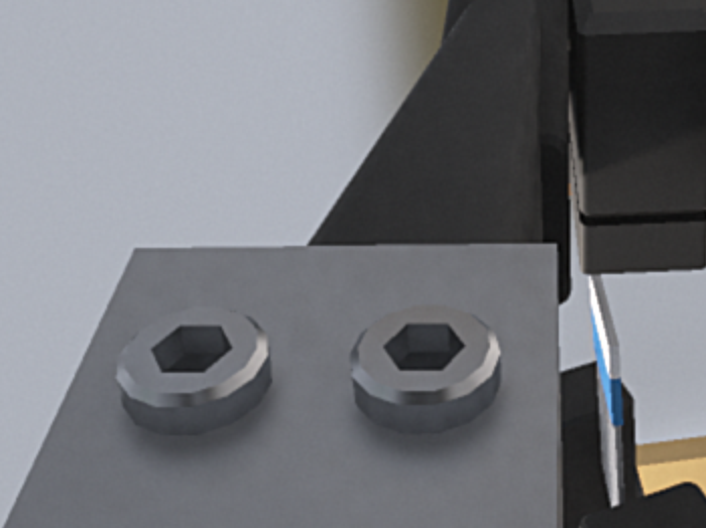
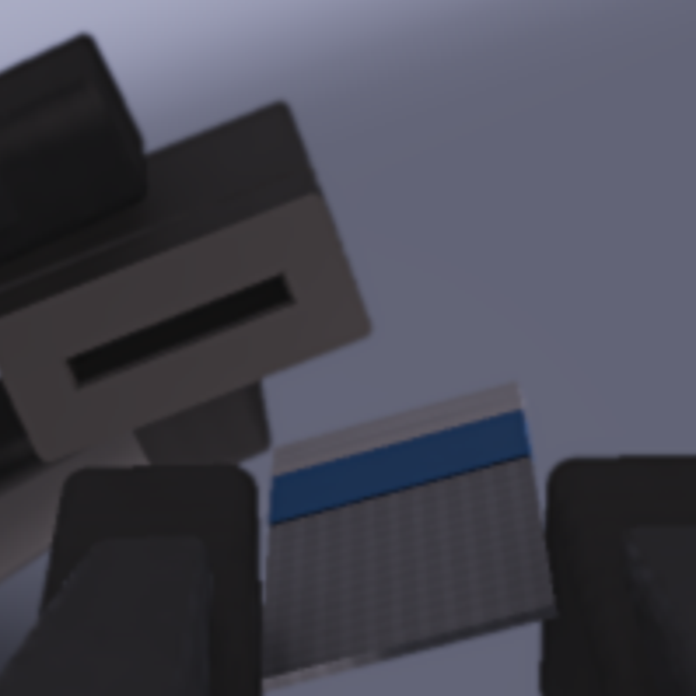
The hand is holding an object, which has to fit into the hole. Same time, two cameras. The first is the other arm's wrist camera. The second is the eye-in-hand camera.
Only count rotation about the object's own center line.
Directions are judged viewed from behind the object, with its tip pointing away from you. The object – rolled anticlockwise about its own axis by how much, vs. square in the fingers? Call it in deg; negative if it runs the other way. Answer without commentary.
16.2

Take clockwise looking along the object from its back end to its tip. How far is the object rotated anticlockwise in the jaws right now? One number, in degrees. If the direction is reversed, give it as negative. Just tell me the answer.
16.2

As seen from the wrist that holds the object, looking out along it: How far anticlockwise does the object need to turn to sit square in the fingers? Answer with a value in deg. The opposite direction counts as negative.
-16.2
